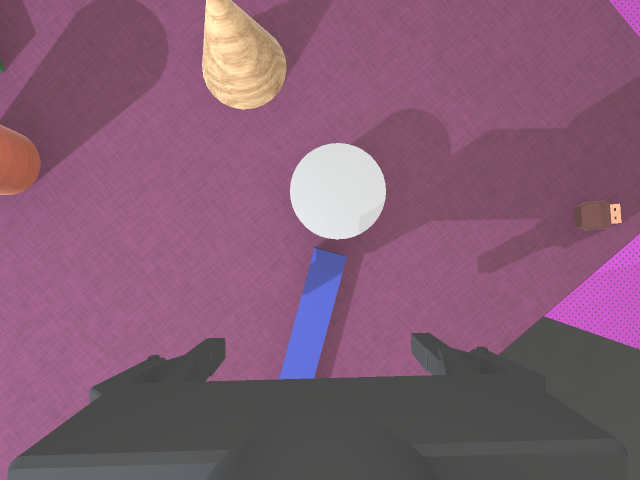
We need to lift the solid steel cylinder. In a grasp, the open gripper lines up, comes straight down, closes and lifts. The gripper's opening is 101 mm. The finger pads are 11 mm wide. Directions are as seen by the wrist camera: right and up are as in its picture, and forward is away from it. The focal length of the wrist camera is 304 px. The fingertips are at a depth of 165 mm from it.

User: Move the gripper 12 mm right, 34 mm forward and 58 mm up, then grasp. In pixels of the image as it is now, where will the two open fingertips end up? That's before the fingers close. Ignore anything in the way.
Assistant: [260, 241] and [414, 237]

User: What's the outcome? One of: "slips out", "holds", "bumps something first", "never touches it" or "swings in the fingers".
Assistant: slips out

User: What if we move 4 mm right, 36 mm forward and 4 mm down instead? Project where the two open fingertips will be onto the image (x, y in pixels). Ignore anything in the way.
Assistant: [247, 335] and [400, 331]

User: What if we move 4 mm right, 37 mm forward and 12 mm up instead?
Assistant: [248, 309] and [399, 305]

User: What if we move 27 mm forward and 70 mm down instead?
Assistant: [238, 444] and [398, 439]

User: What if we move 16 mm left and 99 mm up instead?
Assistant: [196, 165] and [381, 161]

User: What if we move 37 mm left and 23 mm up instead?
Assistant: [157, 305] and [343, 301]

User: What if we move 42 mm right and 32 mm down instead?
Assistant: [303, 407] and [488, 402]

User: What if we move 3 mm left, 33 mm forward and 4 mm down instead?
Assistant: [235, 336] and [390, 332]
